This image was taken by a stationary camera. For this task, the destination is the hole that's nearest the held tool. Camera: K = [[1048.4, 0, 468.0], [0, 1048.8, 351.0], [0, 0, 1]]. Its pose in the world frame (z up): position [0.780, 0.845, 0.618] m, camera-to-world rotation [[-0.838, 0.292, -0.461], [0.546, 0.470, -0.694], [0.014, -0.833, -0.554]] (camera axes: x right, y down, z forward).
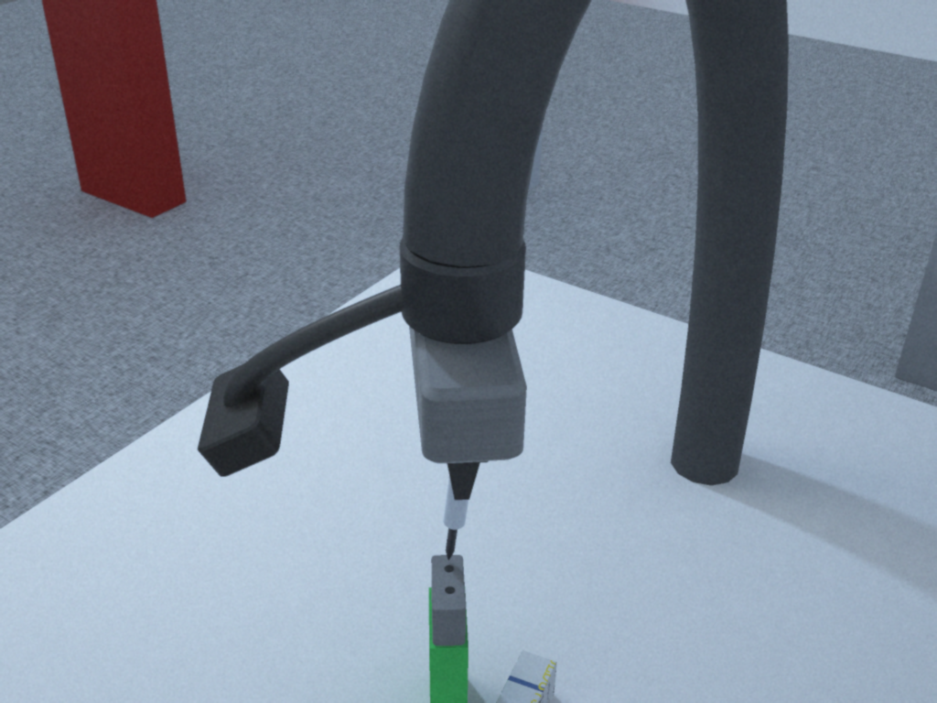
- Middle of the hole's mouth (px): (449, 568)
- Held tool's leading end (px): (448, 560)
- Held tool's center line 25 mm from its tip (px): (452, 533)
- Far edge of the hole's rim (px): (449, 564)
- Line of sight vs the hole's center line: 45 degrees
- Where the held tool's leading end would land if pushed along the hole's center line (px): (448, 561)
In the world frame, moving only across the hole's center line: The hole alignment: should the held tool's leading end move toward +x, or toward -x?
+x
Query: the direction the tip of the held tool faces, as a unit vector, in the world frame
[0.04, -0.11, -0.99]
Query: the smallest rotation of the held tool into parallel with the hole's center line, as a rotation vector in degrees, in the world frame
[6, 2, 0]
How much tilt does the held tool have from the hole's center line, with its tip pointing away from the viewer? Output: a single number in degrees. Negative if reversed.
4
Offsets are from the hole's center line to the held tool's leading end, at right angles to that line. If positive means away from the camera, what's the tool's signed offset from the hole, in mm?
+6.0 mm
